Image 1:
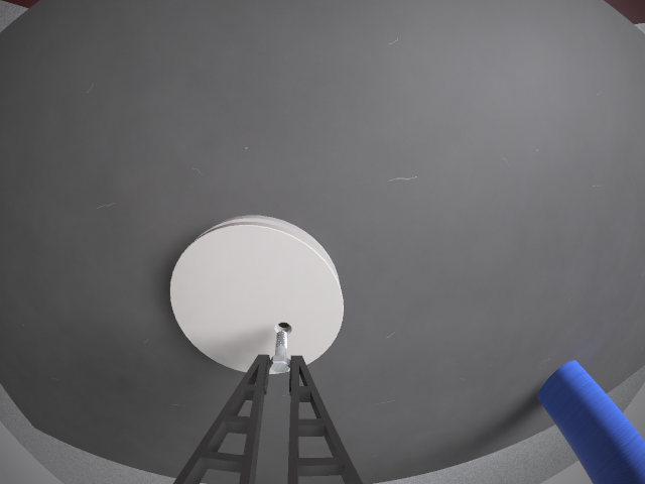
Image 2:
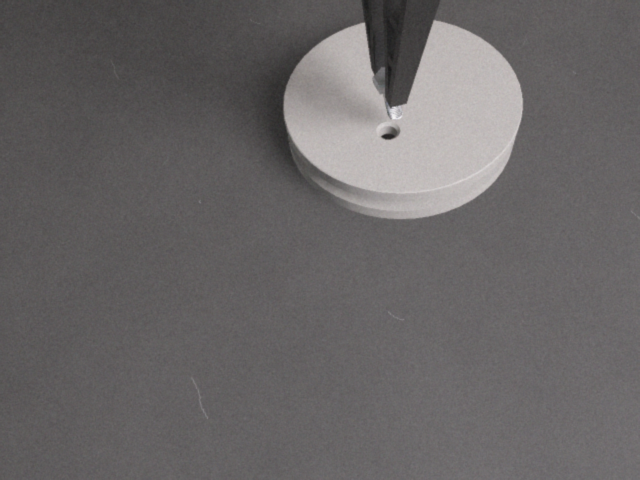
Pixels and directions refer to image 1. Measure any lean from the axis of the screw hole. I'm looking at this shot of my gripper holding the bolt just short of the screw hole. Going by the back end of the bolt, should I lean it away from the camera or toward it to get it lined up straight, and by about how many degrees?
Toward the camera, 10°

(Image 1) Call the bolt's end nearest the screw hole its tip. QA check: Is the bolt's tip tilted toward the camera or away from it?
The tip is tilted 10° toward the camera.

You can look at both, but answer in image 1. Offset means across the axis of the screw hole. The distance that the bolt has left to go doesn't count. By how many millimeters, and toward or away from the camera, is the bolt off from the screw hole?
2.8 mm toward the camera.

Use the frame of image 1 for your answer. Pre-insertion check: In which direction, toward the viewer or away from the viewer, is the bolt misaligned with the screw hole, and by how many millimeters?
Toward the viewer, 2.8 mm

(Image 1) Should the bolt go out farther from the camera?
Yes
